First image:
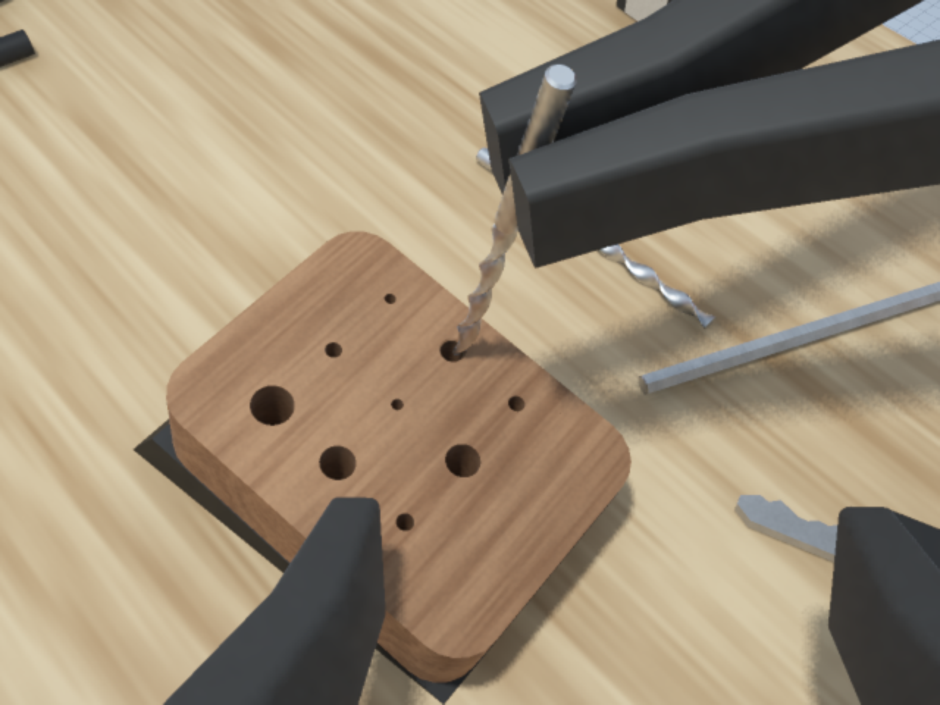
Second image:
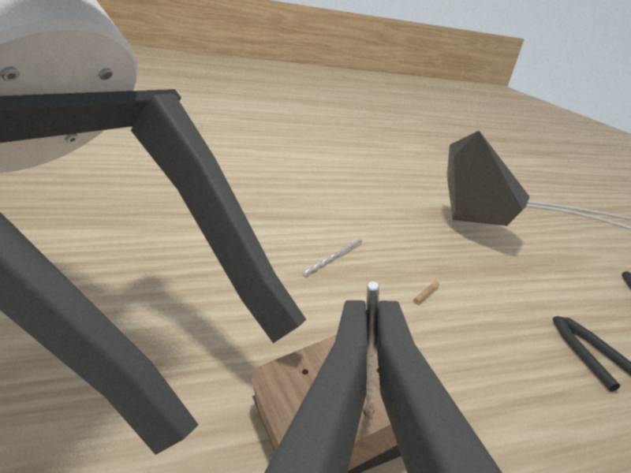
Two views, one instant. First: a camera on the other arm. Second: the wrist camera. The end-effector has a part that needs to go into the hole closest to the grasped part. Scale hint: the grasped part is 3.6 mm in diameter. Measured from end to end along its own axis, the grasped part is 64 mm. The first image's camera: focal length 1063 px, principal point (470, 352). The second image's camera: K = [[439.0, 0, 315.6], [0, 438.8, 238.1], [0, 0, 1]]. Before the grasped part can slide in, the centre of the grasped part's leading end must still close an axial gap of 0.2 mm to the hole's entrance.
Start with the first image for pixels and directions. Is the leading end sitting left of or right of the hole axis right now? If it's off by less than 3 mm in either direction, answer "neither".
neither

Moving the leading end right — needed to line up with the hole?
No

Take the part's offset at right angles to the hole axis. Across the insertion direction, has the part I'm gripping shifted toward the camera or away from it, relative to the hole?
It has shifted away from the camera.

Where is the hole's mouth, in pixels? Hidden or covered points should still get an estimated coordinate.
(452, 350)

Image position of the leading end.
(461, 348)

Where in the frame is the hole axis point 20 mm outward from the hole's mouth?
(475, 285)

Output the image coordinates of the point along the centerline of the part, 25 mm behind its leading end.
(491, 264)

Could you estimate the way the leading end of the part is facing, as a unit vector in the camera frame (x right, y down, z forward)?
[-0.18, 0.47, 0.87]

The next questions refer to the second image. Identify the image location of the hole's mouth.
(368, 411)

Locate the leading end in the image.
(368, 414)

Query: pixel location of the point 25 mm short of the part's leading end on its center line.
(370, 371)

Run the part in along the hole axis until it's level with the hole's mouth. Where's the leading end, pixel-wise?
(368, 414)

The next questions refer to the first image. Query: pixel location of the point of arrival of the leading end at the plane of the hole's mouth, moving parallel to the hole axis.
(461, 348)
